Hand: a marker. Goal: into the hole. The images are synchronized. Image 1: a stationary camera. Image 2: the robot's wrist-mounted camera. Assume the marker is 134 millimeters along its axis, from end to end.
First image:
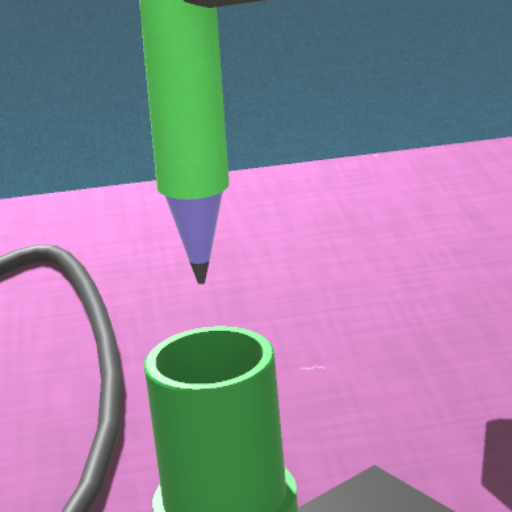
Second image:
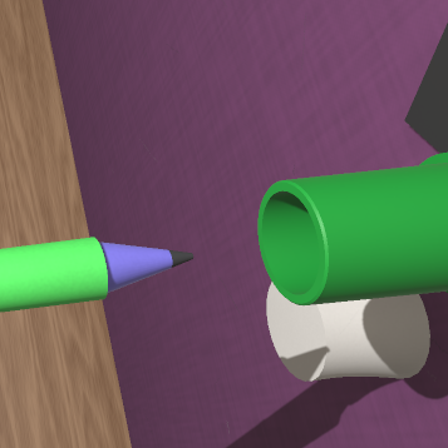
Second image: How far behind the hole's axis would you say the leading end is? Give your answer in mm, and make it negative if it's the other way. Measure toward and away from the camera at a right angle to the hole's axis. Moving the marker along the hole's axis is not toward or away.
+3.6

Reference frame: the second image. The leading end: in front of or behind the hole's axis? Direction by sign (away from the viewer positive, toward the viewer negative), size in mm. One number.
+3.6

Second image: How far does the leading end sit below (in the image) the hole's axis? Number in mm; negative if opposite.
+0.7

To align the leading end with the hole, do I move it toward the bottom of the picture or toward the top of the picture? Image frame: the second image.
up

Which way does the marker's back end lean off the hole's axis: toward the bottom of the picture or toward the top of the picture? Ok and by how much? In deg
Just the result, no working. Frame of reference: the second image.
down, 1°

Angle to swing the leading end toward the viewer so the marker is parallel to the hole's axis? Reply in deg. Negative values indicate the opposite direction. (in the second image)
+1

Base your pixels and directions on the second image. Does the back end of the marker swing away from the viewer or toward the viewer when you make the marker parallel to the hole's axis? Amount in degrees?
away, 1°
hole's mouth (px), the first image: [209, 356]
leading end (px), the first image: [201, 283]
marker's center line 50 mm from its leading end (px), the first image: [179, 18]
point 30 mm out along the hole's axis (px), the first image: [193, 214]
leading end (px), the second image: [192, 256]
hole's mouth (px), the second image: [288, 242]
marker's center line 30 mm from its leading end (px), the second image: [46, 274]
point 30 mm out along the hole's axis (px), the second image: [136, 258]
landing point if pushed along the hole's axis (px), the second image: [279, 246]
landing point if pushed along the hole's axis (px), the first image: [210, 365]
